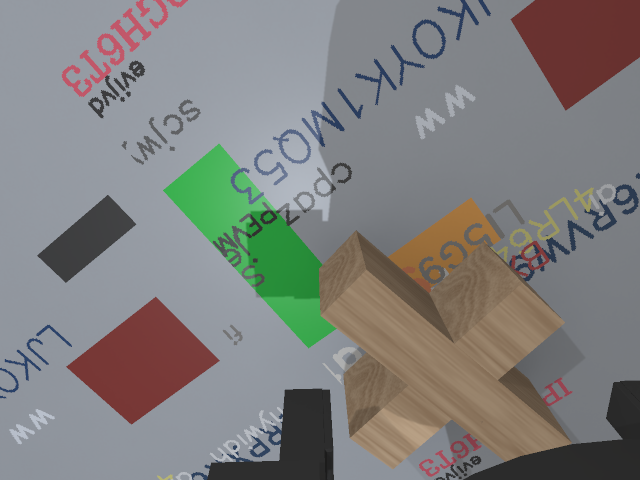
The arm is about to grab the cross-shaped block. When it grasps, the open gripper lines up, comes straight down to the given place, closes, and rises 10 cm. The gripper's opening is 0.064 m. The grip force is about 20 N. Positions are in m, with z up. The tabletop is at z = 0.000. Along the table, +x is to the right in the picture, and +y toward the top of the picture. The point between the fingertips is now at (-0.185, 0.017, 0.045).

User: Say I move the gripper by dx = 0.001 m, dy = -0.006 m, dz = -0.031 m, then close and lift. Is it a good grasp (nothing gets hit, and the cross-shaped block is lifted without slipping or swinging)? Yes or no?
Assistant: Yes

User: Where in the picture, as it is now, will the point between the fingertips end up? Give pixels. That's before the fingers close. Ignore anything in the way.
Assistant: (438, 352)

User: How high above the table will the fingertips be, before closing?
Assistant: 0.014 m
